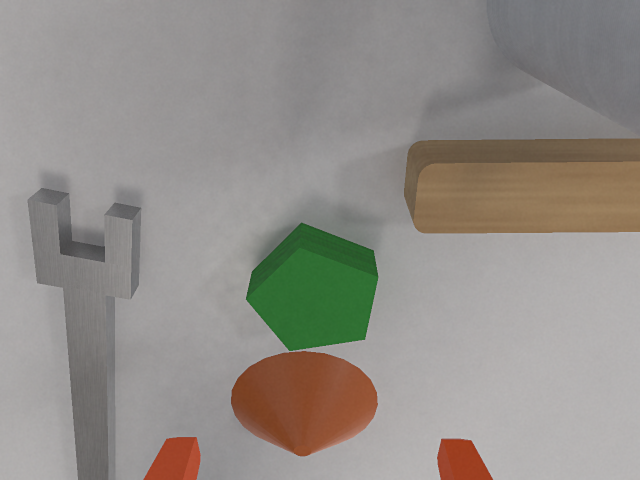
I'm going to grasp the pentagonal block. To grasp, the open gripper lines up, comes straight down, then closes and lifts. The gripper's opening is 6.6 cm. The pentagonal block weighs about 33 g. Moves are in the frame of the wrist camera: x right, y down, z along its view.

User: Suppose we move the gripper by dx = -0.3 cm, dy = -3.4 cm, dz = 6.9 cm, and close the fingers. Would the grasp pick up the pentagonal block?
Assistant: Yes
